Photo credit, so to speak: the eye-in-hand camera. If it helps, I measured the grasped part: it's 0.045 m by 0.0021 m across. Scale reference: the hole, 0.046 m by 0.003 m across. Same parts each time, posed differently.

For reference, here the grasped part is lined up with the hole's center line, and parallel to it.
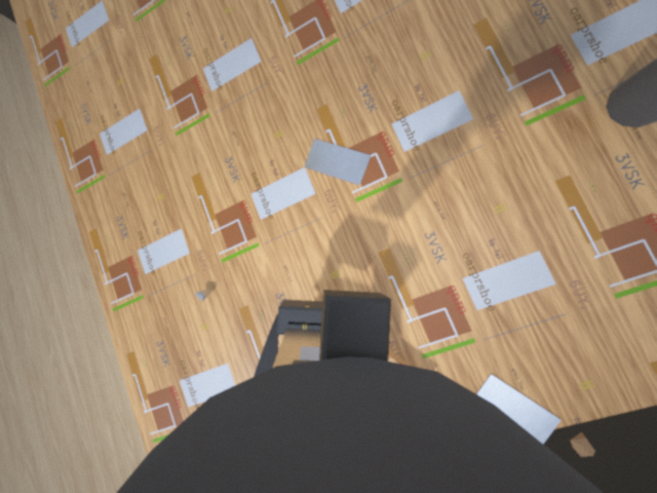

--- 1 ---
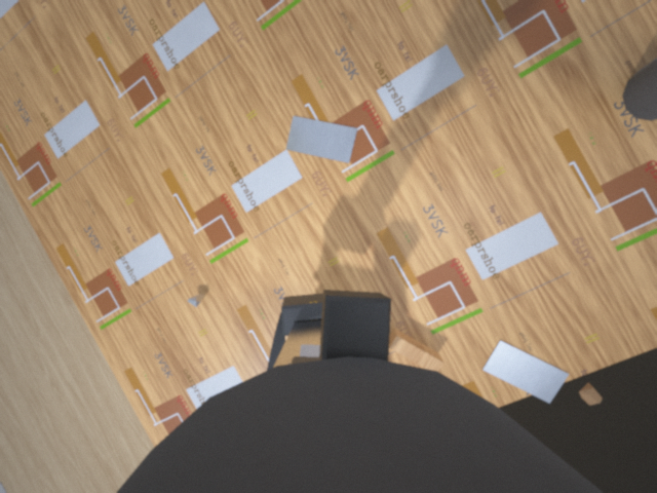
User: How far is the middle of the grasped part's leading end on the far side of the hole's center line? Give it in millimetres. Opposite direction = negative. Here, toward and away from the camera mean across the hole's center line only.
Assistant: +0.2
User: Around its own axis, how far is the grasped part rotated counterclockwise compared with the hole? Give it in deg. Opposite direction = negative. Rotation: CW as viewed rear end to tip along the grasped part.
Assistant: +0.5
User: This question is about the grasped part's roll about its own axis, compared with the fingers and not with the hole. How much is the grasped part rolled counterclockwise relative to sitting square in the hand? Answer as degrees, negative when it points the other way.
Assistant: +7.2
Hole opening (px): [318, 320]
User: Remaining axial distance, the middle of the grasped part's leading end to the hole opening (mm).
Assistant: Hard to tell at this size: probably 0 to 21 mm. A closer look would settle it.

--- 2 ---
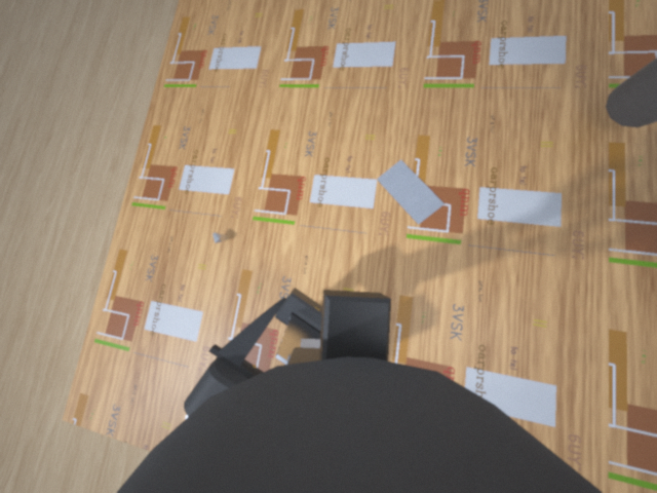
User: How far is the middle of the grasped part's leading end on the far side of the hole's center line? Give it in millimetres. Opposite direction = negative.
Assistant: 0.0
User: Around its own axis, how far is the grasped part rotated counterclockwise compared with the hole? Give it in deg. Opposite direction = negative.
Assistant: 0.0
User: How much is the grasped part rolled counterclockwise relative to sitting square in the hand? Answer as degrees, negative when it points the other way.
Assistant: -31.1
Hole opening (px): [311, 327]
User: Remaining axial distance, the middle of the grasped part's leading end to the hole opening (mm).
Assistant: Hard to tell at this size: probably 0 to 21 mm. A closer look would settle it.

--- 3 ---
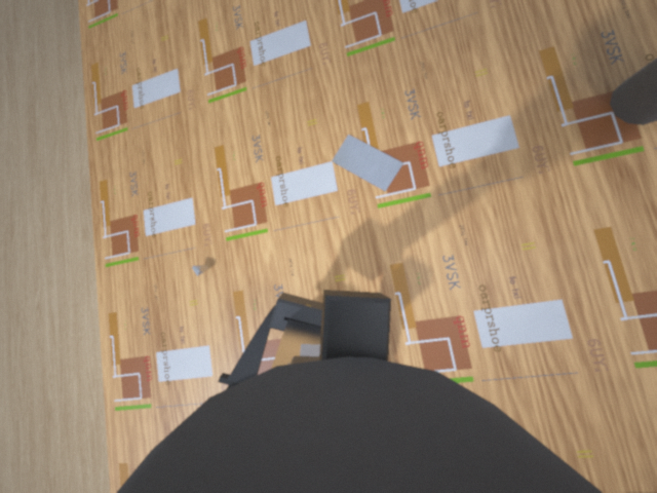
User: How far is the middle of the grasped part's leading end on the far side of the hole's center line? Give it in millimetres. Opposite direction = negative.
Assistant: +0.8
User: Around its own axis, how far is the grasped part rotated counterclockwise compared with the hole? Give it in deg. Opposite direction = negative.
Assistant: +1.3
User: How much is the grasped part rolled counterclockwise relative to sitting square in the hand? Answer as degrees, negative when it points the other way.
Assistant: -10.9
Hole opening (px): [308, 324]
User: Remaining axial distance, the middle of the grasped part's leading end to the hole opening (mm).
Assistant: Hard to tell at this size: probably 0 to 18 mm. A closer look would settle it.

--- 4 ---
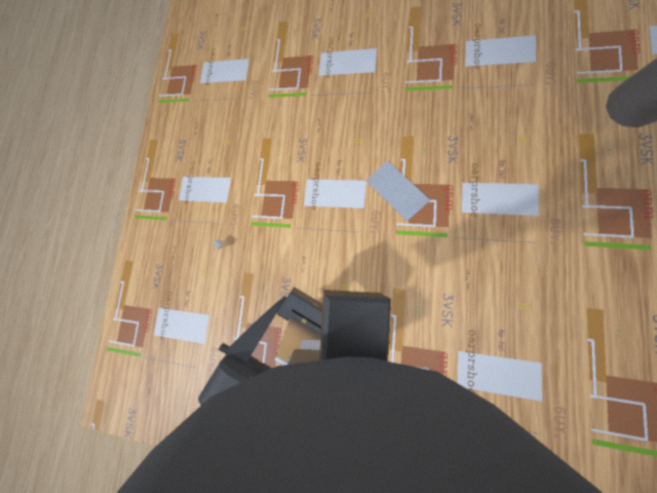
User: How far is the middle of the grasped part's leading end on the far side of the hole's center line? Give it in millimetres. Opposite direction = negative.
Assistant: 0.0
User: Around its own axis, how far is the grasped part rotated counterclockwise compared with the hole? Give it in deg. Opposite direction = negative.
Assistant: 0.0
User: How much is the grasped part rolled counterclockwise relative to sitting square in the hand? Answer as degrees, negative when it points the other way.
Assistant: -27.7
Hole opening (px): [310, 321]
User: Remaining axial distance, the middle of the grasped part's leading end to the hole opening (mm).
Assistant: Hard to tell at this size: probably 16 to 43 mm. A closer look would settle it.

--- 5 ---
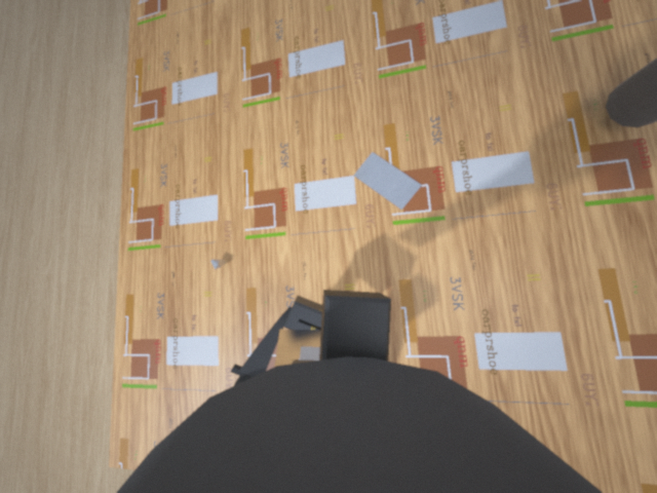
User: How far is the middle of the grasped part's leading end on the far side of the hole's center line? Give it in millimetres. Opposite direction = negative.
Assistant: -3.6
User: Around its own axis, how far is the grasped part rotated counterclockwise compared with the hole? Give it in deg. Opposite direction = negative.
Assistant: +18.6
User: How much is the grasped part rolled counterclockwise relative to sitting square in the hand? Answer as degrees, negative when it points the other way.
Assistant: 0.0
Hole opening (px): [319, 328]
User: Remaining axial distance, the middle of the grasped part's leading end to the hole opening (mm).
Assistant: Hard to tell at this size: probably 10 to 36 mm. A closer look would settle it.

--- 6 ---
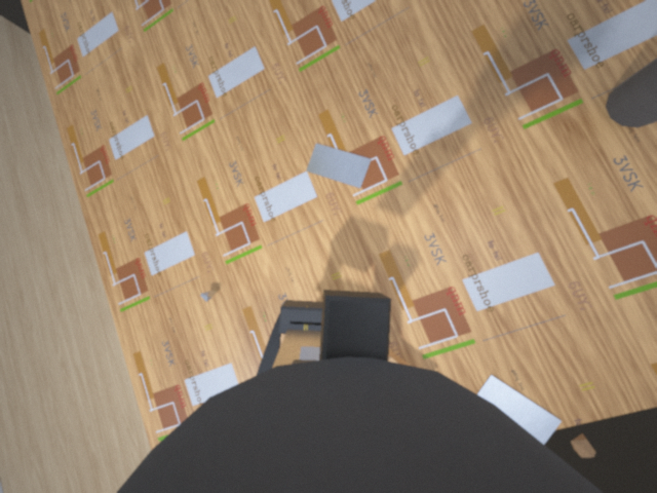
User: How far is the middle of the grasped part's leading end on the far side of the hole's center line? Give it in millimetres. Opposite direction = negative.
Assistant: -0.3
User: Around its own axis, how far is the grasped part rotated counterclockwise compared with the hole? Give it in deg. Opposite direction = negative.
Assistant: 0.0
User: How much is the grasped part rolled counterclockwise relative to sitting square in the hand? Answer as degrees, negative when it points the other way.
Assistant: 0.0
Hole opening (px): [312, 323]
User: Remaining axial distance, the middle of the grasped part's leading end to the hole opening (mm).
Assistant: Hard to tell at this size: probably 18 to 44 mm. A closer look would settle it.

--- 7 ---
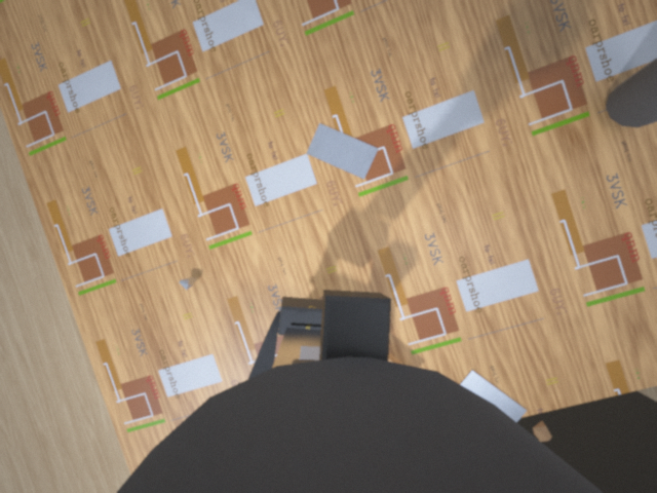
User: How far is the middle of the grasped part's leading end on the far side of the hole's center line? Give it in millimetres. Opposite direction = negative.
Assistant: -1.8
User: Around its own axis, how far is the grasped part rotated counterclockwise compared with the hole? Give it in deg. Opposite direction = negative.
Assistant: +1.3
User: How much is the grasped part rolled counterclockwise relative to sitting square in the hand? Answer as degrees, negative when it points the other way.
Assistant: -1.9
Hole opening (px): [314, 325]
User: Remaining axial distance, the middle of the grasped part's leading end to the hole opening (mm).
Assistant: Hard to tell at this size: probably 4 to 29 mm. A closer look would settle it.
